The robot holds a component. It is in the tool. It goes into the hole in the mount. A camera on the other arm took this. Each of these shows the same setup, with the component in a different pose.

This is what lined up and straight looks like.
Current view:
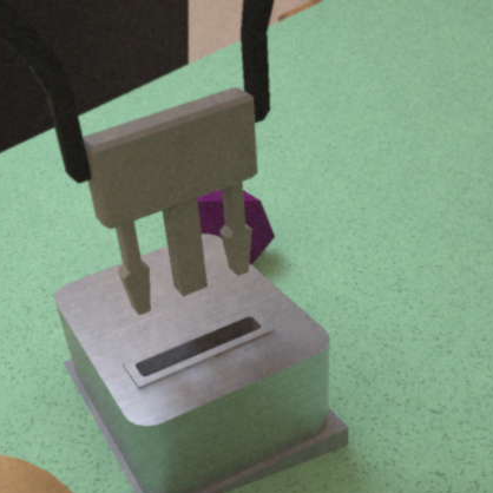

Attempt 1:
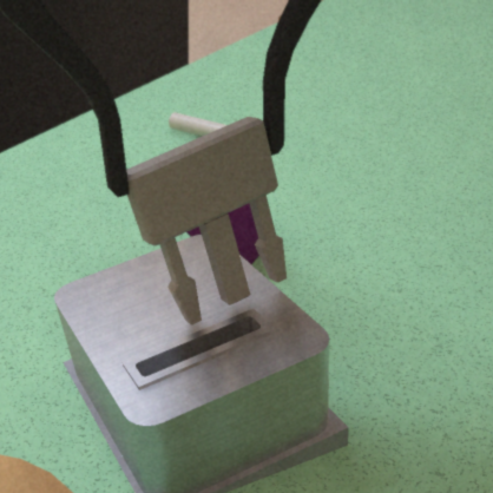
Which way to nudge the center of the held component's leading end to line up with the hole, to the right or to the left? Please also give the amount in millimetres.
11.1 mm left
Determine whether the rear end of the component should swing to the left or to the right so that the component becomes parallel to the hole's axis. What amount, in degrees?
9 degrees right
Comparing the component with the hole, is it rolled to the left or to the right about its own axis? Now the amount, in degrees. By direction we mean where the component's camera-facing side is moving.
0 degrees
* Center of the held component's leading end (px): [236, 298]
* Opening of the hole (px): [198, 345]
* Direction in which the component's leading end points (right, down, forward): [0.31, 0.84, 0.45]
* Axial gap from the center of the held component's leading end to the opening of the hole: 3.0 mm

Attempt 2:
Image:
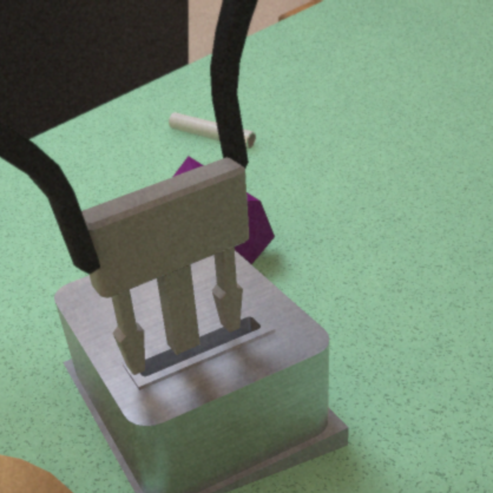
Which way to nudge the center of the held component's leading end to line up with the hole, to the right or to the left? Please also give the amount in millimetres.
3.7 mm right
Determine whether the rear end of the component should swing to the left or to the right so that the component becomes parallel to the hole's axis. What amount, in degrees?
1 degree left
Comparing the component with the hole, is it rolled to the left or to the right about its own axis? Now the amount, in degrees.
2 degrees right
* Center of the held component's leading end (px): [183, 345]
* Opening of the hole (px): [198, 345]
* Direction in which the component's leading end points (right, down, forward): [0.15, 0.77, 0.63]
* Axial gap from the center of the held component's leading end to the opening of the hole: 5.9 mm

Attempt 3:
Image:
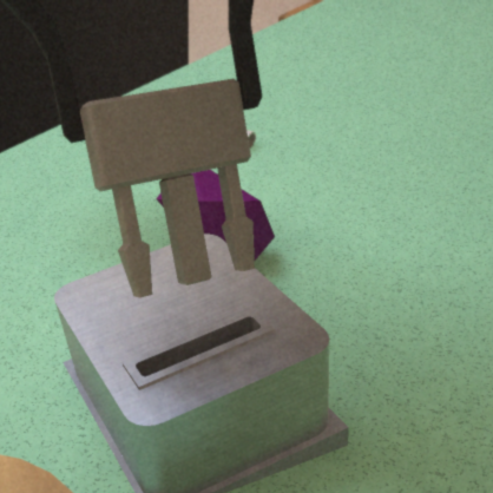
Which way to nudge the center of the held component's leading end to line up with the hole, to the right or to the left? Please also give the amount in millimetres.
1.2 mm left
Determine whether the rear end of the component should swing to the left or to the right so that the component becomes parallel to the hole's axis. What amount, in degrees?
3 degrees right
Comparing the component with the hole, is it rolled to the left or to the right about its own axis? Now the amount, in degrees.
1 degree right
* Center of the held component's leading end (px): [195, 282]
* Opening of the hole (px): [198, 345]
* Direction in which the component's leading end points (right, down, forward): [0.20, 0.96, 0.18]
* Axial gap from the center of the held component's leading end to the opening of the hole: 21.9 mm
